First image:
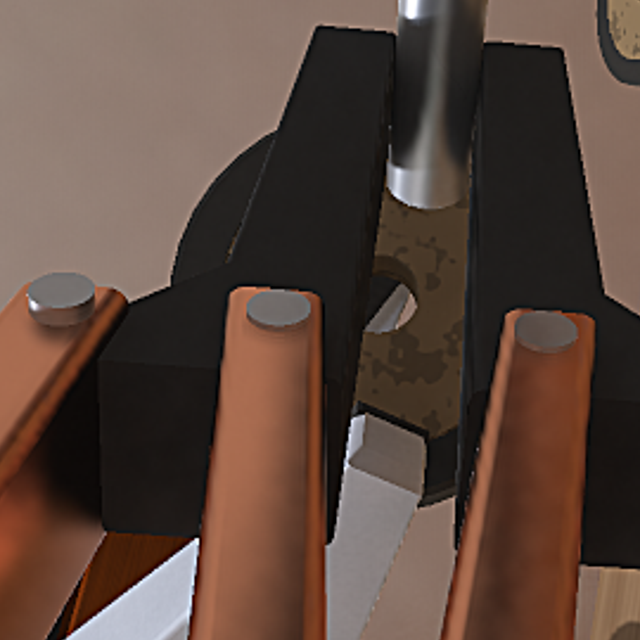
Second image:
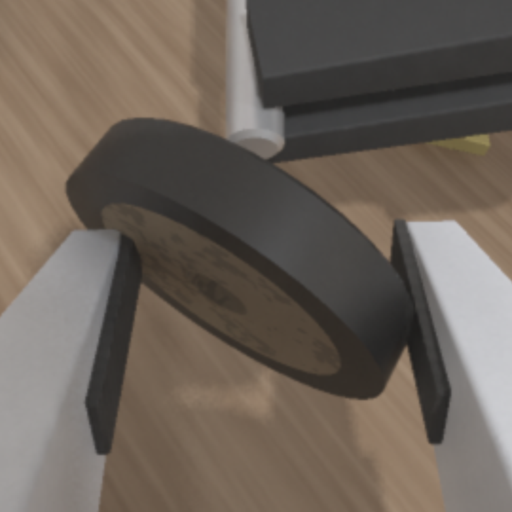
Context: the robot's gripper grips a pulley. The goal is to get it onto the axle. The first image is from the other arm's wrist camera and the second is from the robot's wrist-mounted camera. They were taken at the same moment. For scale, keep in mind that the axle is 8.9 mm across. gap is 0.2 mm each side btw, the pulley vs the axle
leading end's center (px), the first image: (378, 293)
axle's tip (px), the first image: (427, 189)
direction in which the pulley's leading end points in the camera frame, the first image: [0.10, -0.34, -0.94]
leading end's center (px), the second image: (254, 235)
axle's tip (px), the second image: (254, 149)
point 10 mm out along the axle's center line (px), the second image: (255, 210)
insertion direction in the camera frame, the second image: [-0.03, -0.86, 0.52]
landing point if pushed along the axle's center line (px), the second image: (253, 133)
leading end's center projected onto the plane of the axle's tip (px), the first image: (385, 185)
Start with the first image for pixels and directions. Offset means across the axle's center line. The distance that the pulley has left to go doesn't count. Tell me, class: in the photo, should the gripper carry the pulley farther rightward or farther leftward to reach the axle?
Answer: It should carry it farther rightward.
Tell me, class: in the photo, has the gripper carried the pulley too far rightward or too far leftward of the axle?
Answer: It has carried it too far leftward.
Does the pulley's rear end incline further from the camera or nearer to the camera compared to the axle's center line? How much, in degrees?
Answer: 33 degrees further
